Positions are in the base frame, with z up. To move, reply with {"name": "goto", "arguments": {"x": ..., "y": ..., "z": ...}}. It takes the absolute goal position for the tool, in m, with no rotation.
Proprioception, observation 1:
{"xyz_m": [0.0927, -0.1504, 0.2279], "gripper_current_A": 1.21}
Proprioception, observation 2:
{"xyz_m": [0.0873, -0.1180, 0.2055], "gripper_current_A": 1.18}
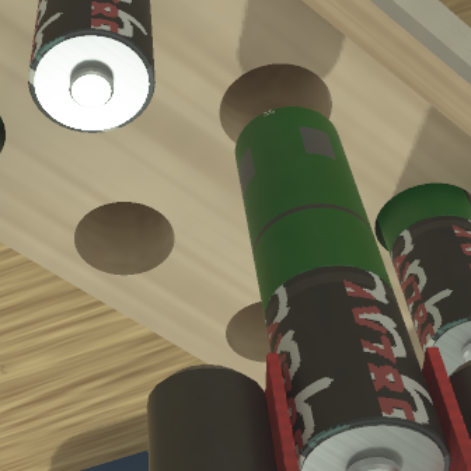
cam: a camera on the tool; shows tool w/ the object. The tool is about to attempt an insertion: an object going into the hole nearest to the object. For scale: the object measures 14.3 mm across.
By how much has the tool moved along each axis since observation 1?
[-0.0054, 0.0324, -0.0224]
